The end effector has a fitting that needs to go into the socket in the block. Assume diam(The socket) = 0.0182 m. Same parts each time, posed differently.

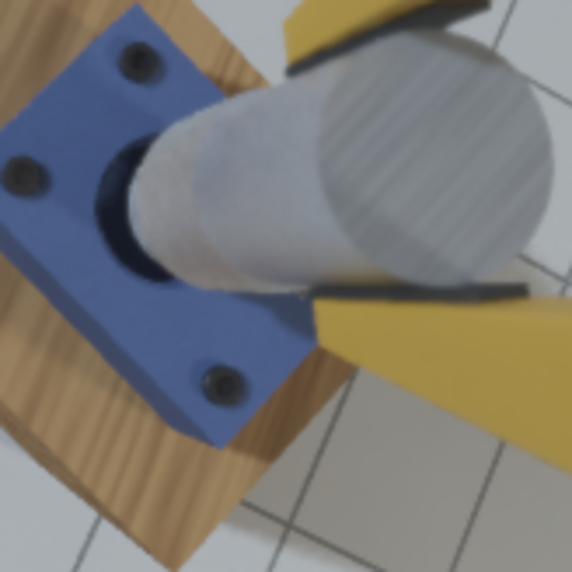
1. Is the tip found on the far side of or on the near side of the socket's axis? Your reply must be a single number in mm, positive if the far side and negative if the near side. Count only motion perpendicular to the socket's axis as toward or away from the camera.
+1
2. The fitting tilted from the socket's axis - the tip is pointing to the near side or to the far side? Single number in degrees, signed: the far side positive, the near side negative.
0
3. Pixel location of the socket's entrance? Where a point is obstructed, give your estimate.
[172, 209]
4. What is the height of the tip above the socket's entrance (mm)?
5 mm

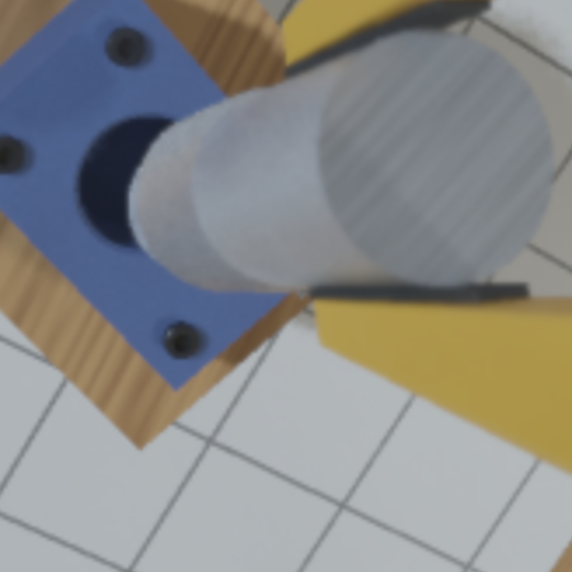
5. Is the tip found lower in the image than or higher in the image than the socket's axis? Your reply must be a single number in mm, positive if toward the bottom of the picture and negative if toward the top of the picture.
-1
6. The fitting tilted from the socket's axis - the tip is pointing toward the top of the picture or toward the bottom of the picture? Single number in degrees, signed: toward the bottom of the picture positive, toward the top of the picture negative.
+19
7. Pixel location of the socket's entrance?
[148, 185]
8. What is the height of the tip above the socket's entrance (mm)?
14 mm

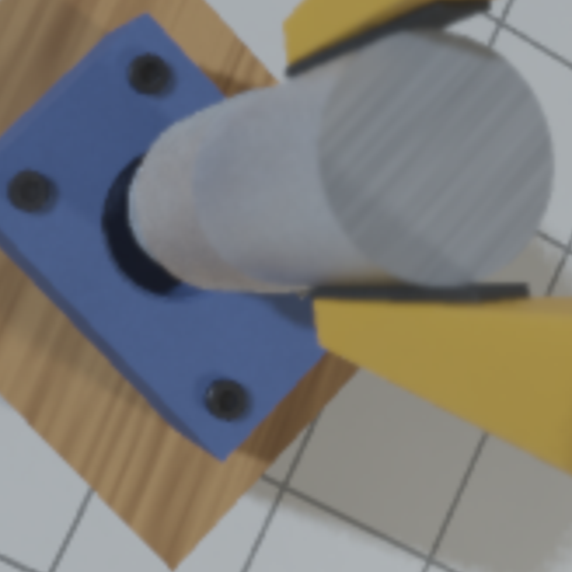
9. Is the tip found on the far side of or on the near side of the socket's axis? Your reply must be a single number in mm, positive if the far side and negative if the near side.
0
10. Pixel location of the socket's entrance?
[179, 223]
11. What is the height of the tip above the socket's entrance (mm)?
4 mm

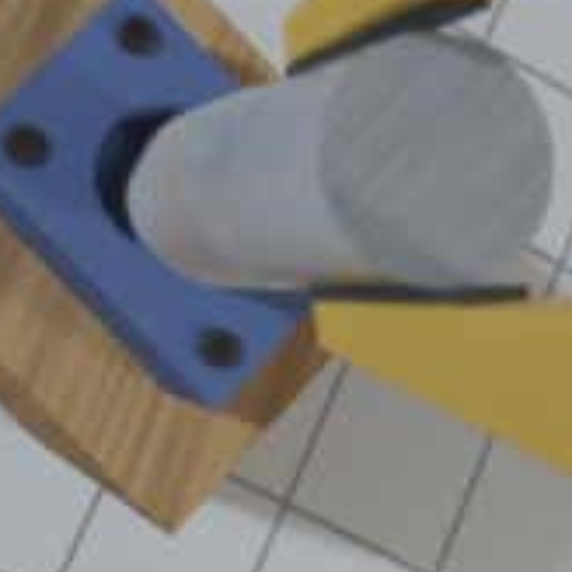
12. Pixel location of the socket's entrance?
[169, 177]
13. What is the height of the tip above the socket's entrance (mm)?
8 mm
